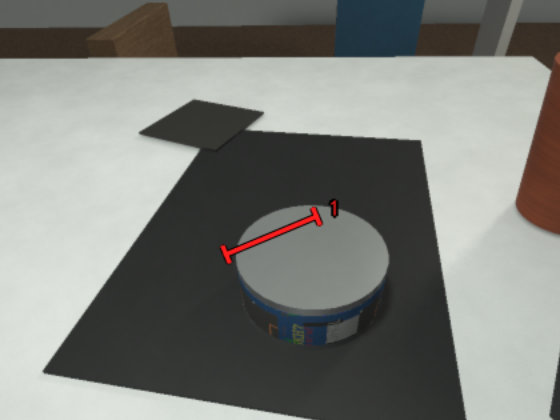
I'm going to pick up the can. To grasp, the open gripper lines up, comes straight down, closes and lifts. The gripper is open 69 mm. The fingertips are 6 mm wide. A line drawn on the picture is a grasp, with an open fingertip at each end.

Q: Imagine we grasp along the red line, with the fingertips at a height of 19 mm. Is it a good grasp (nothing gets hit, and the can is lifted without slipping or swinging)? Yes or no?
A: No
